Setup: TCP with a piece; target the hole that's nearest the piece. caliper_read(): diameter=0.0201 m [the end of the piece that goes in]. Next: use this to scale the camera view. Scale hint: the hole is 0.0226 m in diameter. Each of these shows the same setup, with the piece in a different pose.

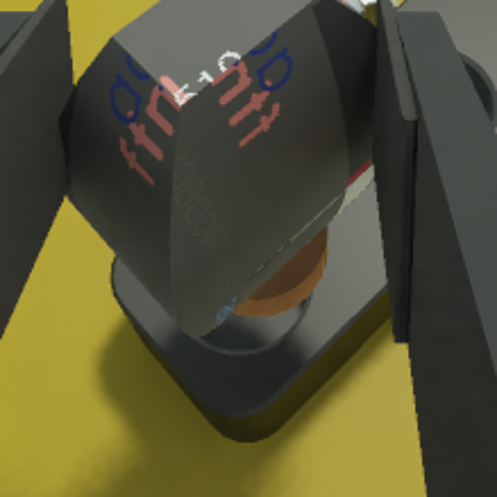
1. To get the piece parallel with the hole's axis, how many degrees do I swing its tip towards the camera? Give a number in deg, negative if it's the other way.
-3
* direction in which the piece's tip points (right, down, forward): [0.02, 0.56, 0.83]

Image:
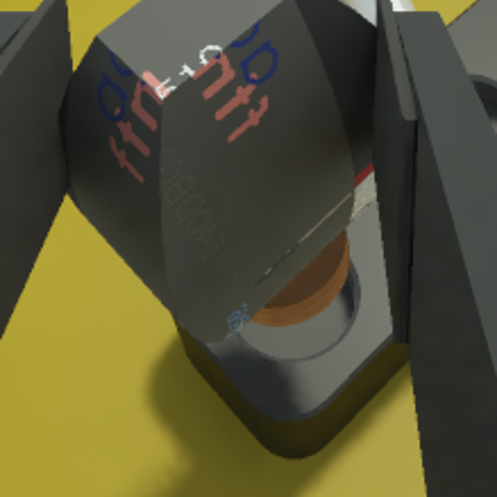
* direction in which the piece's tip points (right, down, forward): [0.10, 0.58, 0.81]

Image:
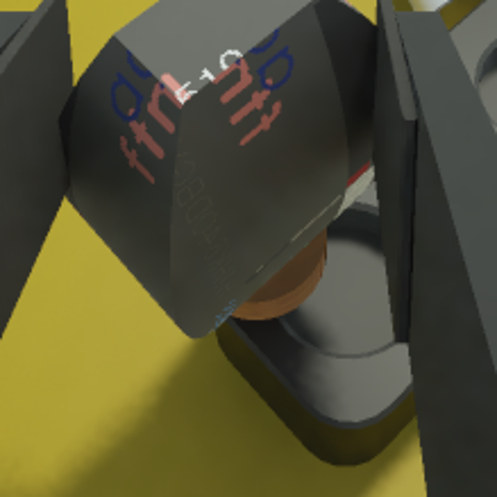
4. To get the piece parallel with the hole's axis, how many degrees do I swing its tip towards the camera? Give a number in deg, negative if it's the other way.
0
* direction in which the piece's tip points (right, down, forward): [0.01, 0.57, 0.82]

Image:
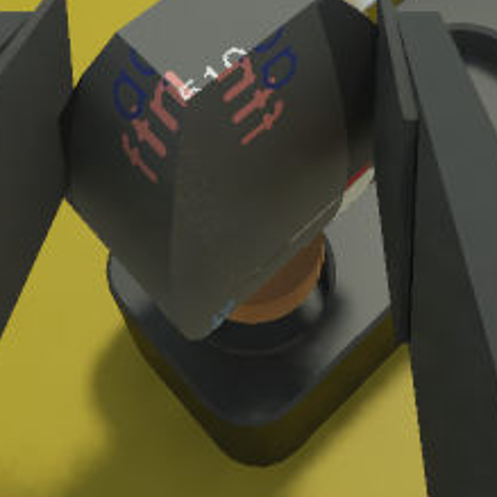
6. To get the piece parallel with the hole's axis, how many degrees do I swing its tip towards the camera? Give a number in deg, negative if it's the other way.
0
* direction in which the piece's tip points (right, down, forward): [0.00, 0.58, 0.82]

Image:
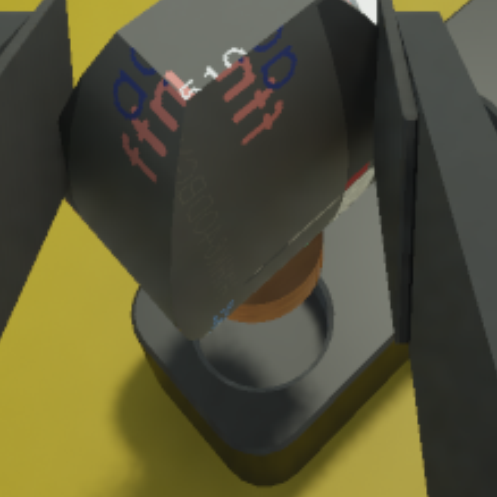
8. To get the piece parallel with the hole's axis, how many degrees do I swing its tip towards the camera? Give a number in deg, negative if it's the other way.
0
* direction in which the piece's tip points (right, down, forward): [0.00, 0.58, 0.82]

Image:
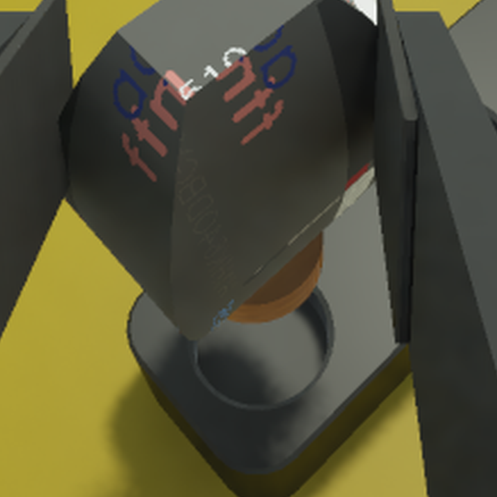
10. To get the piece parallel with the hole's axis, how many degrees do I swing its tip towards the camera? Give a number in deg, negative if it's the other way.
0
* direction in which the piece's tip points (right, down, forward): [0.00, 0.58, 0.82]

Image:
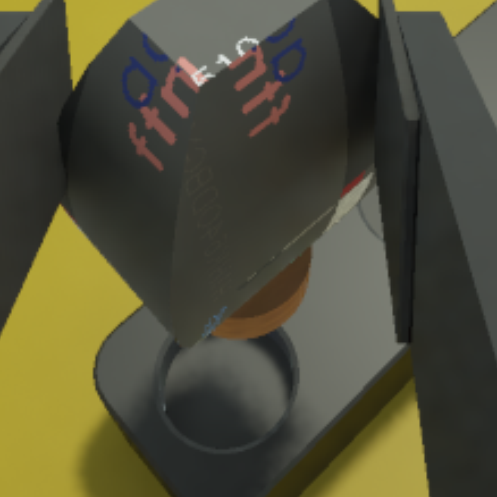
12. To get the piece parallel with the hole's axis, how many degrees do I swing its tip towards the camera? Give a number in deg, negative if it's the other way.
-2
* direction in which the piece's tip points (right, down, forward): [-0.05, 0.62, 0.78]

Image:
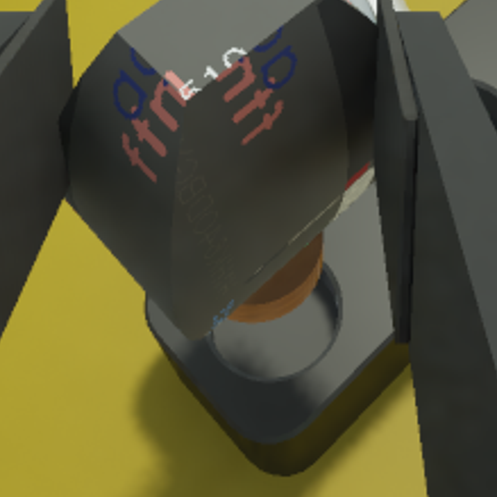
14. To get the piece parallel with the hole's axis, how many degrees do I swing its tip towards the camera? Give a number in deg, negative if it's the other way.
1
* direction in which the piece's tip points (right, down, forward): [0.00, 0.58, 0.82]
